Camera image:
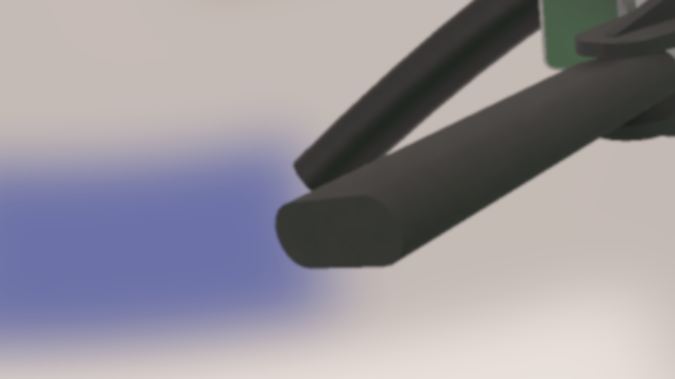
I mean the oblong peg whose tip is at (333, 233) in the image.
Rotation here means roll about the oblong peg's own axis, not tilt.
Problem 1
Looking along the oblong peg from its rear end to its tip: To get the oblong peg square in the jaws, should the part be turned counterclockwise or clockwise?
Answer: Counterclockwise
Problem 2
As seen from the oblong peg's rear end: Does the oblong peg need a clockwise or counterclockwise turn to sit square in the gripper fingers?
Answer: Counterclockwise
